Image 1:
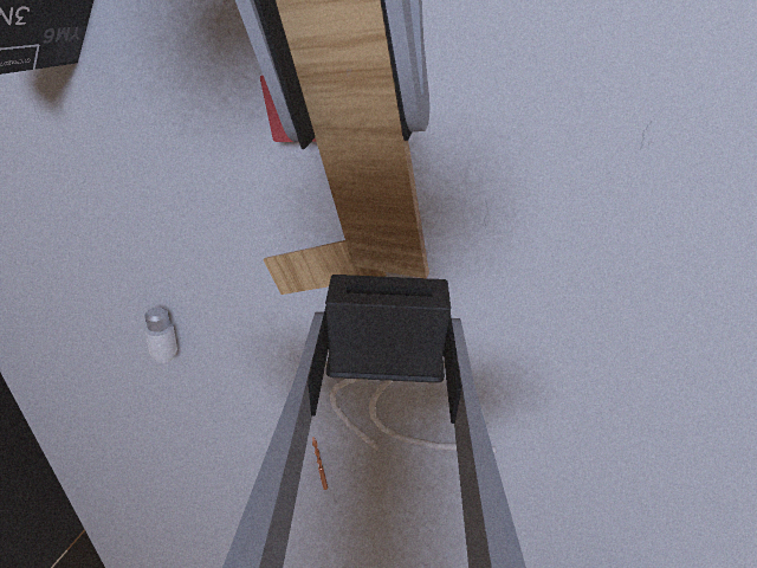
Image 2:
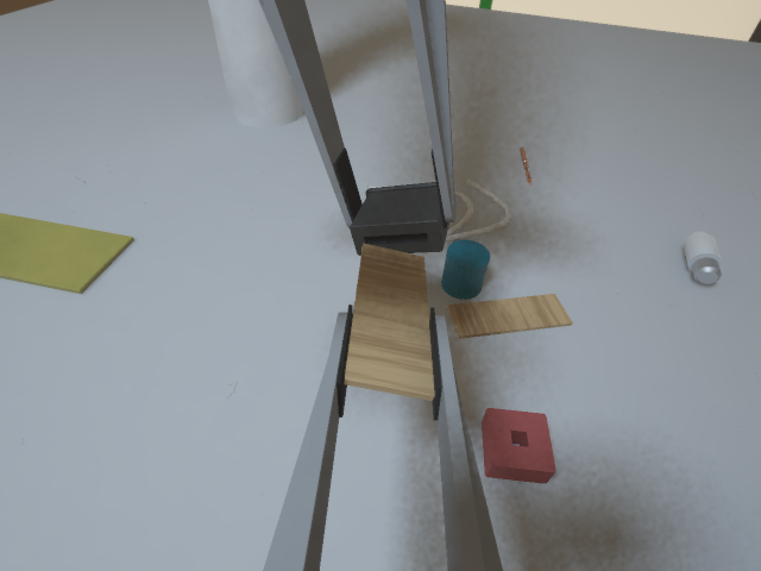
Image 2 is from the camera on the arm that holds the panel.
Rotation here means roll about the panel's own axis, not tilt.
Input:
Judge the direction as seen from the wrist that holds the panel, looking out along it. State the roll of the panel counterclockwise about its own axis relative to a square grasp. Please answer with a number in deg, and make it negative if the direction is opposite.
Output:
-13
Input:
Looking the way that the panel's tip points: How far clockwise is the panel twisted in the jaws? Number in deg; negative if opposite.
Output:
13
